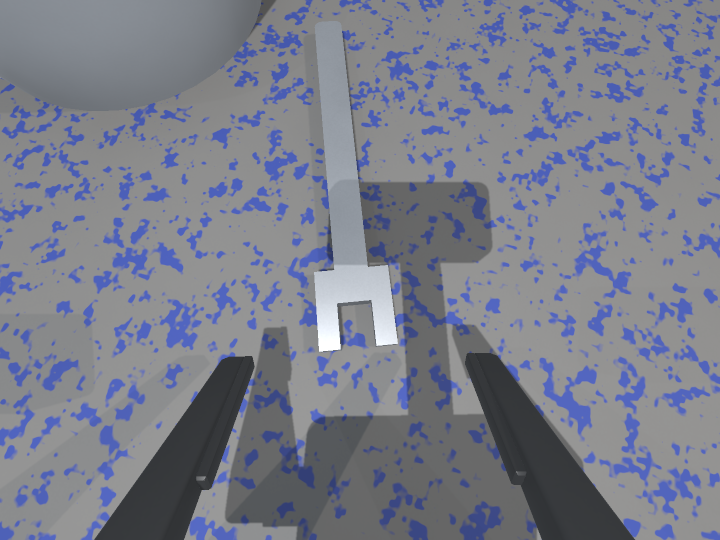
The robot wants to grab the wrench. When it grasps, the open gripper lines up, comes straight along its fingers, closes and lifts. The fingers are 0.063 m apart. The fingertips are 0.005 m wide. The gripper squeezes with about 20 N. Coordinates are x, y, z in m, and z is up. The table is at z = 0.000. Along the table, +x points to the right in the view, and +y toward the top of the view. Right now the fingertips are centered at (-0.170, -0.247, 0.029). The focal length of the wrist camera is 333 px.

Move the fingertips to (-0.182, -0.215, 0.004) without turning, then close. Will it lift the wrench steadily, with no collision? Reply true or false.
true
